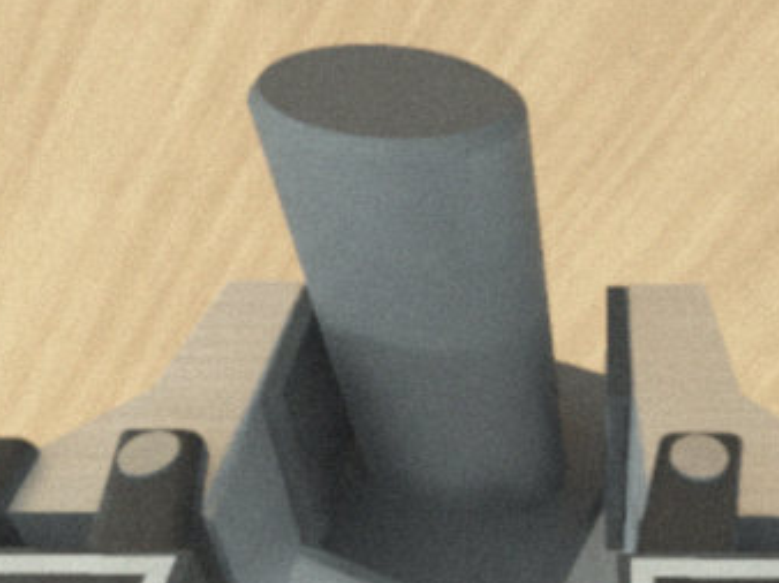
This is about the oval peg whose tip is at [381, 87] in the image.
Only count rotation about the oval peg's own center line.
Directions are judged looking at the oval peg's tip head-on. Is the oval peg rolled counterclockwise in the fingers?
no
